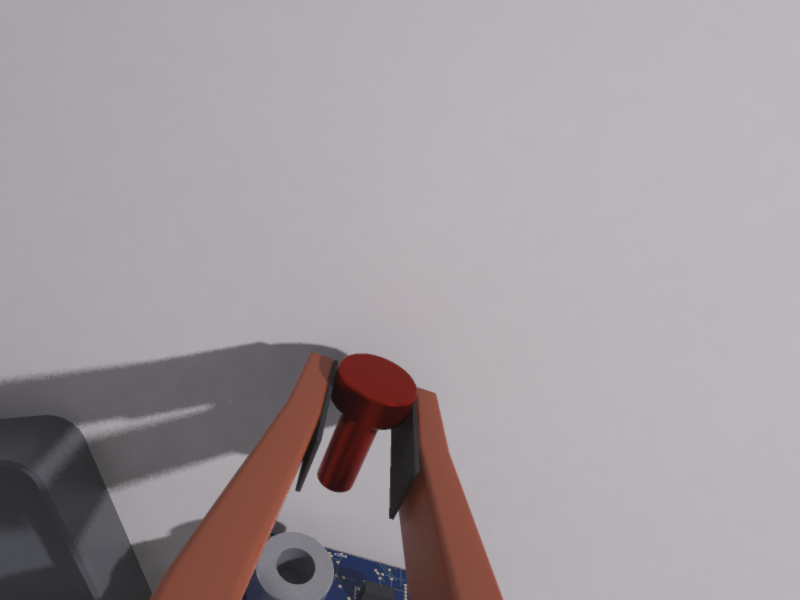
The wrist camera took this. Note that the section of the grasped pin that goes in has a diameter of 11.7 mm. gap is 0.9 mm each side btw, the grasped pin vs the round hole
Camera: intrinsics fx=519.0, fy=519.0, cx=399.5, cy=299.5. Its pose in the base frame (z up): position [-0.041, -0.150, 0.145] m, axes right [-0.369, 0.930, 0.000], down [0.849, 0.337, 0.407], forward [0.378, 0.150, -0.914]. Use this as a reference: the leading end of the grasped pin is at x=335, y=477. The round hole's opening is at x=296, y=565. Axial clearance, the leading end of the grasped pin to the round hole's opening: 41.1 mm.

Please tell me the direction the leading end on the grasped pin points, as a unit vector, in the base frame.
[1.00, 0.01, 0.00]
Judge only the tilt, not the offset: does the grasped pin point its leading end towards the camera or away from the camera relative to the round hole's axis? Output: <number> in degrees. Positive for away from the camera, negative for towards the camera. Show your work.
If it were straight, the grasped pin would be seen about 48° from end-on
It's seen about 48° from end-on
Its tail end leans 48 - 48 = 0°
Answer: 0
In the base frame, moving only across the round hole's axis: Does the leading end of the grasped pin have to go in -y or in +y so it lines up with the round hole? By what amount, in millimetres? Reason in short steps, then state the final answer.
Move right ≈ -0.1 mm, along [0.00, 0.98, 0.19]
Move away from the camera ≈ 0.1 mm, along [0.00, 0.19, -0.98]
y: -0.1 × 0.98 + 0.1 × 0.19 = -0.1 mm
Answer: -y, 0.1 mm
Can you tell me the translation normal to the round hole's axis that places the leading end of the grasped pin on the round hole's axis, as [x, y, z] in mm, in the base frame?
[0.0, 0.0, -0.1]
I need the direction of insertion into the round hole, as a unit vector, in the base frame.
[1.00, 0.00, 0.00]
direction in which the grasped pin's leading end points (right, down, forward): [-0.36, 0.85, 0.38]
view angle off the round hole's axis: 39°
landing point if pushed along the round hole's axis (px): x=296, y=565
